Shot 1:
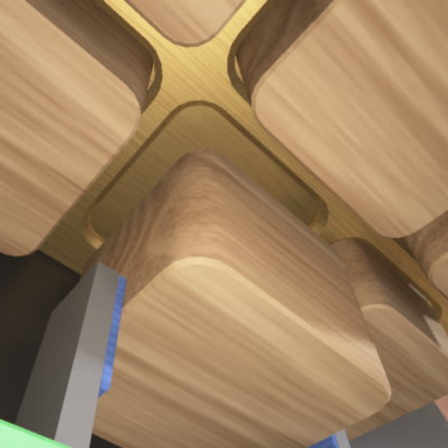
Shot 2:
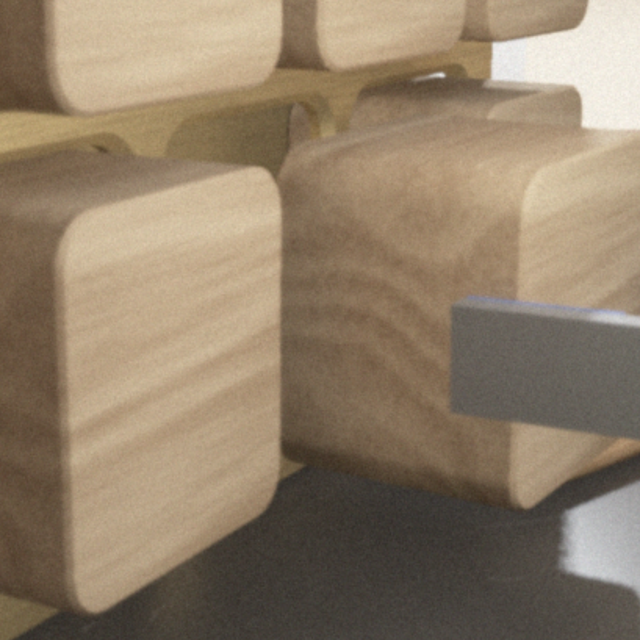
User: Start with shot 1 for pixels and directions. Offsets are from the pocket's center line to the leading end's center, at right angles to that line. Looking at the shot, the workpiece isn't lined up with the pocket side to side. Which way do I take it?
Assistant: Left

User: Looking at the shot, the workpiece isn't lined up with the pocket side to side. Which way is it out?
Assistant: Right

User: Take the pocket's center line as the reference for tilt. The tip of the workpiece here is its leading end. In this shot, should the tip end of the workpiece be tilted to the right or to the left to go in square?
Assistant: It should be tilted to the left.

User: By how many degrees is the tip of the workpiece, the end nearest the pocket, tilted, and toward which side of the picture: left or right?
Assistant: 2° to the right

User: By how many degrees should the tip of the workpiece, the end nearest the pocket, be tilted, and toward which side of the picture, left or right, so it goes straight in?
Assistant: 2° to the left

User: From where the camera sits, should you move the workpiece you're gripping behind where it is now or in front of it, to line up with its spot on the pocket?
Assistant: In front

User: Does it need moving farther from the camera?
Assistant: No.

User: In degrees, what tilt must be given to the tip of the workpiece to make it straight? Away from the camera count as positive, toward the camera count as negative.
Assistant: -2°
